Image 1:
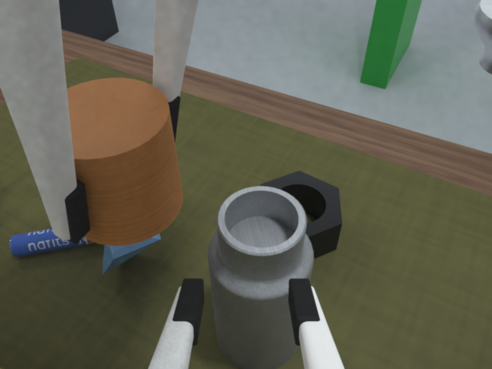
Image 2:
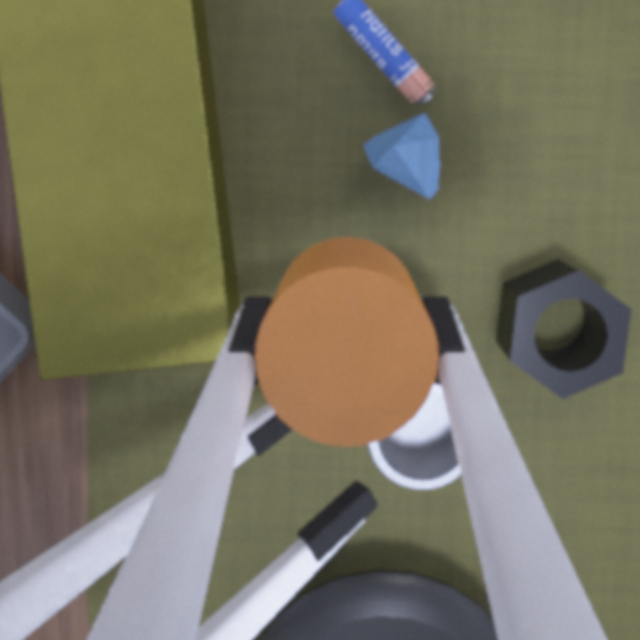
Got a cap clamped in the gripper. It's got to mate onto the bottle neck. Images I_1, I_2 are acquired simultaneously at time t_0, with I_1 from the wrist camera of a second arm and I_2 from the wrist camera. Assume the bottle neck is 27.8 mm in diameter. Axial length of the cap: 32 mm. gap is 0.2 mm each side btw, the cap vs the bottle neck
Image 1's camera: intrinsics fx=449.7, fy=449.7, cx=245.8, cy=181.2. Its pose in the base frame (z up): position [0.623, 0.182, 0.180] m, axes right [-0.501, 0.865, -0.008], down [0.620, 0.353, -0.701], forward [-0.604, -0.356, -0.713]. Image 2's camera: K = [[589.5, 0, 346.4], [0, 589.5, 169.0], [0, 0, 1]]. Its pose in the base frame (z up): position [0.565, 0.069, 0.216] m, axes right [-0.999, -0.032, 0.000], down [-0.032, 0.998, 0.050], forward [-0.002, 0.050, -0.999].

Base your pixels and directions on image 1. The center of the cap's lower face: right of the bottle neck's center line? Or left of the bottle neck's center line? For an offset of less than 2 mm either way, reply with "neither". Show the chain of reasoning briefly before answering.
Leading end at (127, 201), bottle neck at (261, 217)
Gap along the axis ≈ 7.6 mm
Pushed straight on, it lands at (132, 218)
Its miss has a component of 127.8 px left
Scale that way ≈ 3.29 px/mm
Offset = 127.8 / 3.29 = 38.8 mm
Final answer: left
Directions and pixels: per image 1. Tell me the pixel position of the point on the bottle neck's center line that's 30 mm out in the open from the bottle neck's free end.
(263, 142)
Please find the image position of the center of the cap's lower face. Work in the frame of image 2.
(346, 306)
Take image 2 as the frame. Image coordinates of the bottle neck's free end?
(423, 436)
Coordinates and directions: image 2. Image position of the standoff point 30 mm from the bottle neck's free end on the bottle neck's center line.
(442, 512)
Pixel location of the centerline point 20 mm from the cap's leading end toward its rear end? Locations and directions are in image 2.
(346, 335)
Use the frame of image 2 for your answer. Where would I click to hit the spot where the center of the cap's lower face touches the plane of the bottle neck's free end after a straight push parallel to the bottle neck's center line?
(346, 297)
